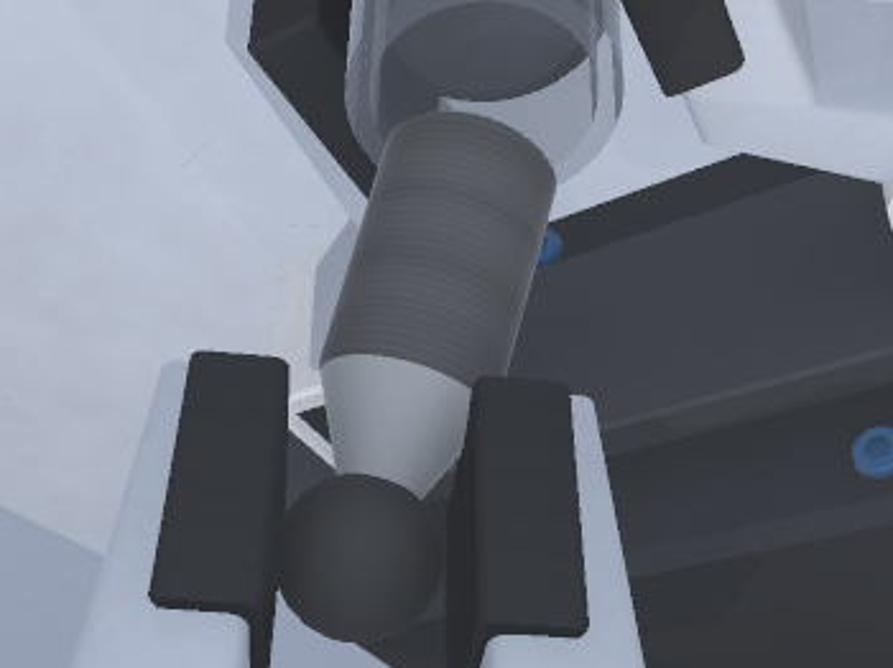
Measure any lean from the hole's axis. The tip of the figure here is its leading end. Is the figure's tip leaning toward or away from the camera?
It's leaning toward the camera.
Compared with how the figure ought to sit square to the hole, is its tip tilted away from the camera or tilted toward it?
Toward it
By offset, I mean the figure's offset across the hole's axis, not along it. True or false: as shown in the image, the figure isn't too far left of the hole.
False
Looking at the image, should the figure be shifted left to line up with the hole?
No
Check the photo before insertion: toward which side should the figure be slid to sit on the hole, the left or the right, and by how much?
The right, 0.7 mm
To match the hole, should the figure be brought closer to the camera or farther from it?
Closer
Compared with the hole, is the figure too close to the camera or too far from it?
Too far
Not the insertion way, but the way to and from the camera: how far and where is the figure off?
2.4 mm too far from the camera
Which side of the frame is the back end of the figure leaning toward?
Left
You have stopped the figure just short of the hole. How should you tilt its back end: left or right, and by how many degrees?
Right, 14°
